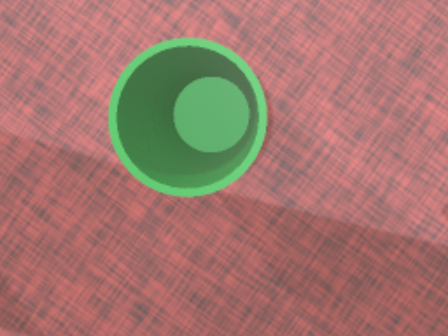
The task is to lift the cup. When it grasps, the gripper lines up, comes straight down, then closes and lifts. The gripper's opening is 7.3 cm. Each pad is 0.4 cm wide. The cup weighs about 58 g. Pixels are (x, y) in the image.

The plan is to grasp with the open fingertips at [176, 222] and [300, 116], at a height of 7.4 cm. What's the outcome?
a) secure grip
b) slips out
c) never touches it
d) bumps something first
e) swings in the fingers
b
